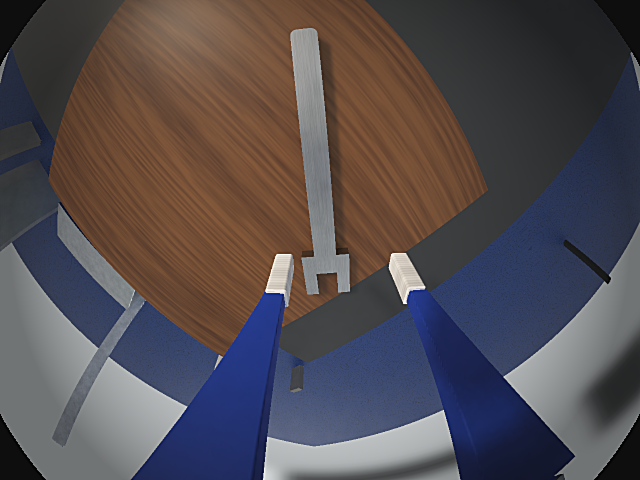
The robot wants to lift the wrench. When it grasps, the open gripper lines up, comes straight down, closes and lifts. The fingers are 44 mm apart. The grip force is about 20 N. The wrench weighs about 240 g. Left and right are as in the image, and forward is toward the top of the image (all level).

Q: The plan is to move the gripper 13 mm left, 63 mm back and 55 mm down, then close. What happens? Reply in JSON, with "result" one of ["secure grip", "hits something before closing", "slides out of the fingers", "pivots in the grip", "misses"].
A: {"result": "hits something before closing"}
